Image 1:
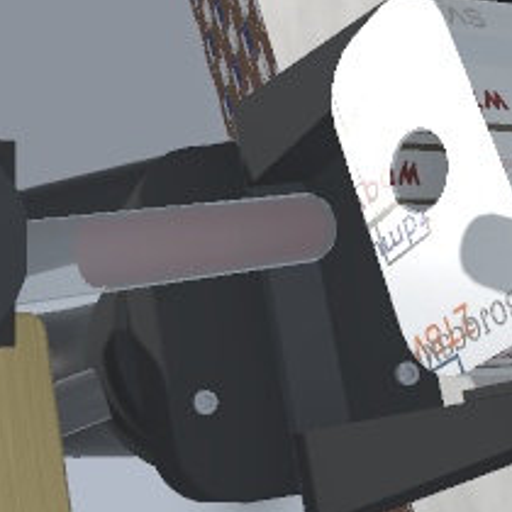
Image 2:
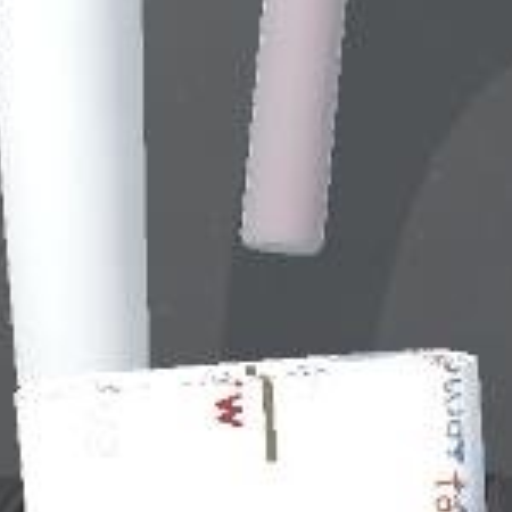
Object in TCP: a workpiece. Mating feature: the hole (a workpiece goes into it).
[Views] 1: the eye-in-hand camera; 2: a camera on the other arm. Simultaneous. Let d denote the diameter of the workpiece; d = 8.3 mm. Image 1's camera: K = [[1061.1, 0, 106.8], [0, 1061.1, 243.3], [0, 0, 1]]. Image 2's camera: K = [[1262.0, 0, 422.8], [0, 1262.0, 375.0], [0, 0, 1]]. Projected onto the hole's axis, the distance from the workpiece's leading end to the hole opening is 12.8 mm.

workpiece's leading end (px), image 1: (313, 226)
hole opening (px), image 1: (417, 170)
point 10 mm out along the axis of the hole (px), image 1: (351, 167)
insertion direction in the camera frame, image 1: [0.91, 0.01, 0.41]
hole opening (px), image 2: (239, 371)
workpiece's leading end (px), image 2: (281, 248)
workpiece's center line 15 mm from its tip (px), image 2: (295, 102)
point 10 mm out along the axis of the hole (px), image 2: (232, 277)
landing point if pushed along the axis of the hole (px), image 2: (289, 373)
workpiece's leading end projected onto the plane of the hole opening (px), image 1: (398, 228)

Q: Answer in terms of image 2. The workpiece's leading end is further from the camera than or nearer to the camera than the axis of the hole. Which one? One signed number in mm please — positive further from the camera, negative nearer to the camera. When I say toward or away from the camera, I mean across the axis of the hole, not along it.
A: -6.0

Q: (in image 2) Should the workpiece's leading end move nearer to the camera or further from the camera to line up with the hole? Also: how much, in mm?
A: further, 6.0 mm

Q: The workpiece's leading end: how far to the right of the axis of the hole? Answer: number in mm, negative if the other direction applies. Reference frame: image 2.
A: 5.2

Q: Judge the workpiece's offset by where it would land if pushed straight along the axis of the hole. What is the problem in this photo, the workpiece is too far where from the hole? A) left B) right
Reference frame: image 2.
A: B

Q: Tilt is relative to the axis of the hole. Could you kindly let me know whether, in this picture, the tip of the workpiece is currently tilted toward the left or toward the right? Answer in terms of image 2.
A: The tip is tilted toward the left.

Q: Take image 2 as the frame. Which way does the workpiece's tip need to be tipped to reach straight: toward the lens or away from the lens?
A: Away from the lens, by 6.9°.

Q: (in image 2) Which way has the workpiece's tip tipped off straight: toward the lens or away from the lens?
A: Toward the lens, by 6.9°.

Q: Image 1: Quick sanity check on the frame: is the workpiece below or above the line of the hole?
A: Below
